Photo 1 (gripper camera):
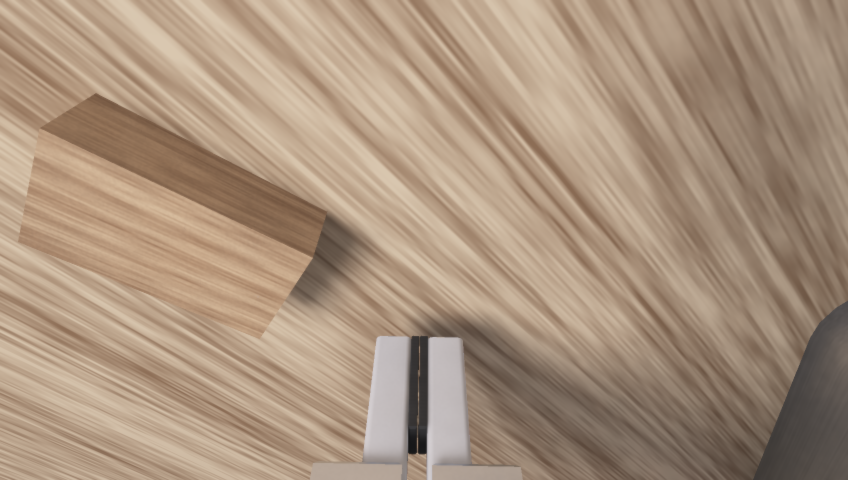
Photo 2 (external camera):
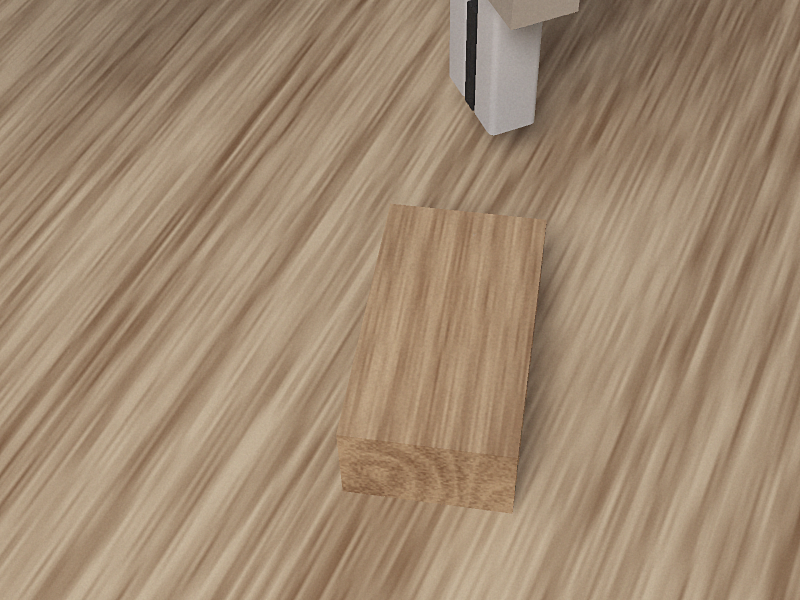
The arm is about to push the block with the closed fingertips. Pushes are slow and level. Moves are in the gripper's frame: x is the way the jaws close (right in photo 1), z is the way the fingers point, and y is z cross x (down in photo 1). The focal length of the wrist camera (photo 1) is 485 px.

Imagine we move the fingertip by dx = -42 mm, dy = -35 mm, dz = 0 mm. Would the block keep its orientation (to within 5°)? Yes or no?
No

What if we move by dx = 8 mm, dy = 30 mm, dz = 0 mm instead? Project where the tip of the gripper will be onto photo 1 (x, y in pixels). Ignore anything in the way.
[441, 406]

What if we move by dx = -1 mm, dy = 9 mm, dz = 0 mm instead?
[417, 367]

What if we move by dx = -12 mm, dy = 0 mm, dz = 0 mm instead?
[381, 348]

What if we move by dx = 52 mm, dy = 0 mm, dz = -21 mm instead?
[605, 412]
